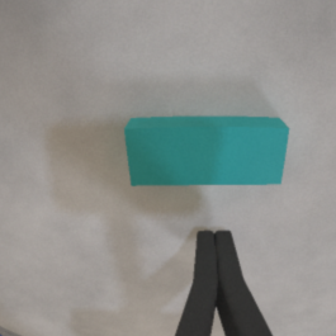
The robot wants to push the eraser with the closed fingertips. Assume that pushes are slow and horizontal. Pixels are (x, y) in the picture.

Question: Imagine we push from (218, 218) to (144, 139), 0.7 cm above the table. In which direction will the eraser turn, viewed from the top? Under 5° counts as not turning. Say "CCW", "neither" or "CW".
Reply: CW
